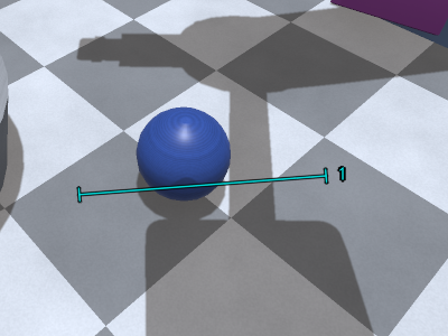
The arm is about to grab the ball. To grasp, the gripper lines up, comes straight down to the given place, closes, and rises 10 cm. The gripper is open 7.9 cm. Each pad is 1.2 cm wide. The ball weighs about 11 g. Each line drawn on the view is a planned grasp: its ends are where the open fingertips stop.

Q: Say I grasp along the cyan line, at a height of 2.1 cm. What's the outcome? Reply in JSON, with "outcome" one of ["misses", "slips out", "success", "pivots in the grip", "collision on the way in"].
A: {"outcome": "slips out"}
